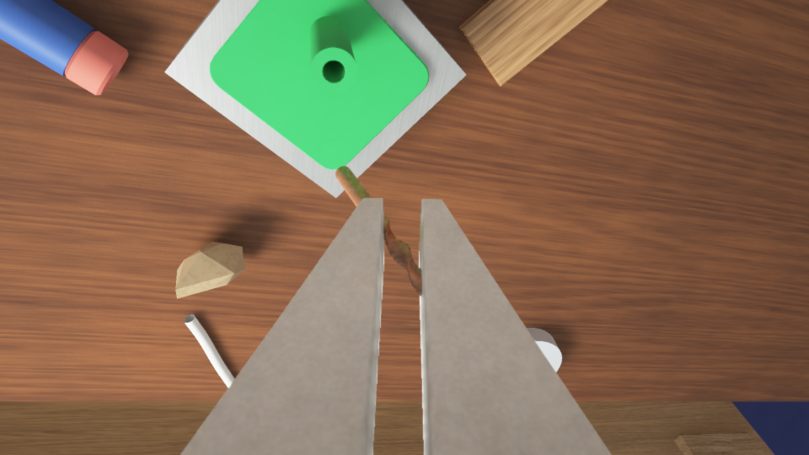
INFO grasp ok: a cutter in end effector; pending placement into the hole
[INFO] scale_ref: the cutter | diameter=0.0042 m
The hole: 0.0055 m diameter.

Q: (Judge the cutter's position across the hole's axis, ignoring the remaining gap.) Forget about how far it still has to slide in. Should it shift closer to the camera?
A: Yes
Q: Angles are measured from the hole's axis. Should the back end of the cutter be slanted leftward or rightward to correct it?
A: It should be slanted leftward.
